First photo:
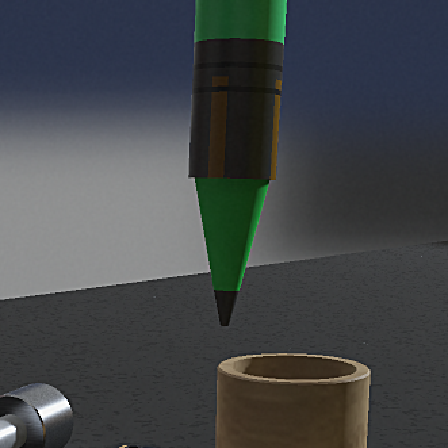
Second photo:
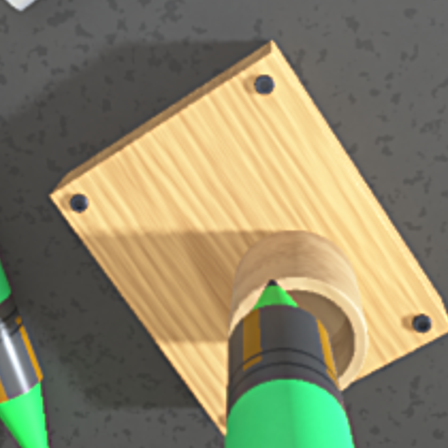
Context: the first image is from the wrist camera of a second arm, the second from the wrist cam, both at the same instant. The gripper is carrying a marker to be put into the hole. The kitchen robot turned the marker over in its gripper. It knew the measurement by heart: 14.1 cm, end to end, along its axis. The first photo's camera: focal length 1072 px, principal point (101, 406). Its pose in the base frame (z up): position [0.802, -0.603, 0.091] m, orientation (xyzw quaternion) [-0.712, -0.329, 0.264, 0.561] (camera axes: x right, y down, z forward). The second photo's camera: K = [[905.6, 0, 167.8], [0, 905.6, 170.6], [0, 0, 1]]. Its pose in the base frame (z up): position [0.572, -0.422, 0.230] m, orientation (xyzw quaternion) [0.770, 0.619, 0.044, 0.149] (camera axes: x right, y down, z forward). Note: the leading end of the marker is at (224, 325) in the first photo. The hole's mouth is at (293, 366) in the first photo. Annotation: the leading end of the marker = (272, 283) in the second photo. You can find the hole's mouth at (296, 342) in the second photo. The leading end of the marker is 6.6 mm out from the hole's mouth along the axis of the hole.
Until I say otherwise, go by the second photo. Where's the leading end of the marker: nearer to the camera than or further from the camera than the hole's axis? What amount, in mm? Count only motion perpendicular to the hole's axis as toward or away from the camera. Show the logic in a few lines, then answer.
The second photo: leading end at (272, 283), hole at (296, 342)
The first photo: leading end at (224, 325), hole at (293, 366)
Let g be the gap along the axis, d the offset away from the second photo's camera, and s the offset to the right in the second photo
s ≈ -5.0 mm
In the second photo it looks -12.1 mm out along the axis: 0.46 g + 0.89 d + 0.02 s = -12.1
In the first photo it looks 8.4 mm out along the axis: 0.98 g - 0.15 d + 0.12 s = 8.4
Solving: g = 6.6 mm, d = -16.9 mm
=> 16.9 mm nearer
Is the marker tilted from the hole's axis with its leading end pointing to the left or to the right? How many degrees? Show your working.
Leading end at (272, 283)
50 mm back along its center line: (284, 409)
If it were straight, that would be at (269, 413)
The difference has a component of 14.7 px to the right
At about 6.51 px/mm, that's 14.7 / 6.51 = 2.3 mm
Its back end leans asin(2.3 / 50) = 3° that way, so its leading end points to the left
=> 3 deg left
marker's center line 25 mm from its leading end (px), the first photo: (230, 205)
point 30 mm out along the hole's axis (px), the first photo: (298, 216)
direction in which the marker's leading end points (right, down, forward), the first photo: [-0.03, 0.98, 0.20]
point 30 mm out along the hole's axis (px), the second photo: (299, 416)
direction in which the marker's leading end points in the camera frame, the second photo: [0.07, -0.27, 0.96]
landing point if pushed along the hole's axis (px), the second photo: (272, 271)
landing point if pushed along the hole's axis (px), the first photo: (223, 356)
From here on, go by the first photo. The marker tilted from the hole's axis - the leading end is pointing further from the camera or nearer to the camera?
nearer
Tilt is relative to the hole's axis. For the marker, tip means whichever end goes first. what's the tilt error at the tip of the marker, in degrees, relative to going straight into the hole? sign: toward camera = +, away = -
+2°
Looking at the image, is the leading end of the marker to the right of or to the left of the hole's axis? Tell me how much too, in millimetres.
14.3 mm left
